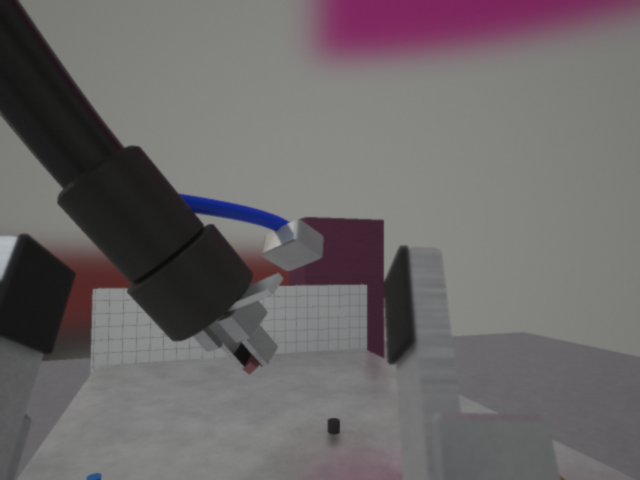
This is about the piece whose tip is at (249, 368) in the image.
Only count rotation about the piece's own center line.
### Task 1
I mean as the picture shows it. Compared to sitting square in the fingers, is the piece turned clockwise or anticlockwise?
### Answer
Anticlockwise
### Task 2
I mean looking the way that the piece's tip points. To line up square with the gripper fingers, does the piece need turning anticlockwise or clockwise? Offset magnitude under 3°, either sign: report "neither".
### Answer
Anticlockwise
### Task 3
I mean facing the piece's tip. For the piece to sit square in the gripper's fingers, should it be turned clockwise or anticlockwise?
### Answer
Clockwise
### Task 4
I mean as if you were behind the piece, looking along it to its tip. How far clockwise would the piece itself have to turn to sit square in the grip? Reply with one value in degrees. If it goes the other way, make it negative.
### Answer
-19
